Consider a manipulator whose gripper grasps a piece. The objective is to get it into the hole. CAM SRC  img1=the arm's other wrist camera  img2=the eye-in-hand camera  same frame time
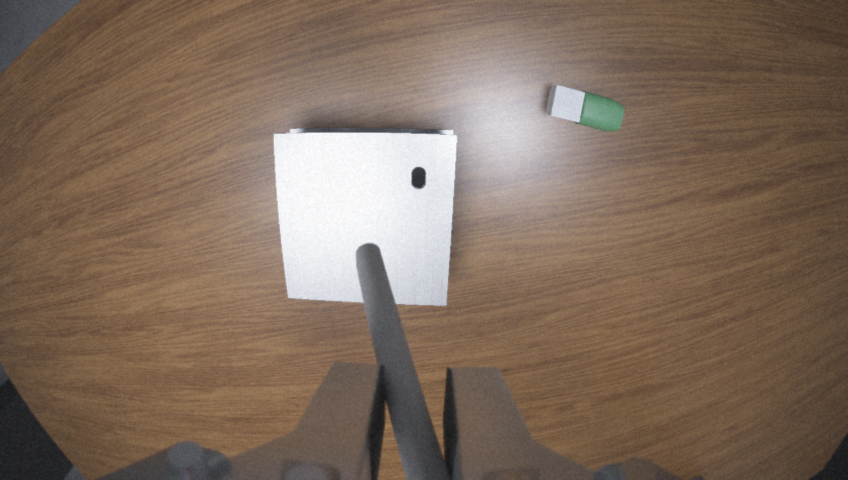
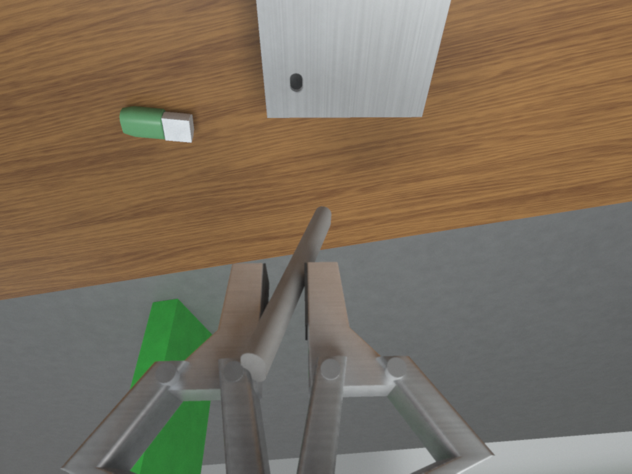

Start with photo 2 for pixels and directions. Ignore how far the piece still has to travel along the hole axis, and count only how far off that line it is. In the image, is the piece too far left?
No

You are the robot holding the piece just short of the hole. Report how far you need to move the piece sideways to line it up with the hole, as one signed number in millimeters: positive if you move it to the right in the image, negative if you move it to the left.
-9.9 mm

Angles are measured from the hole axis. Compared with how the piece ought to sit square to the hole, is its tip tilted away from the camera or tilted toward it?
Away from the camera

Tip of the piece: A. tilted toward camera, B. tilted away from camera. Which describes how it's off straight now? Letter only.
B

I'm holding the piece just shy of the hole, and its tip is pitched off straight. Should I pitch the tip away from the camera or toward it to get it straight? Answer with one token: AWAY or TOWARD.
TOWARD

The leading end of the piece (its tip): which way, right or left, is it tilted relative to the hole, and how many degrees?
Right, 15.8°

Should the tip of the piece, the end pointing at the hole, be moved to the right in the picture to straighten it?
No
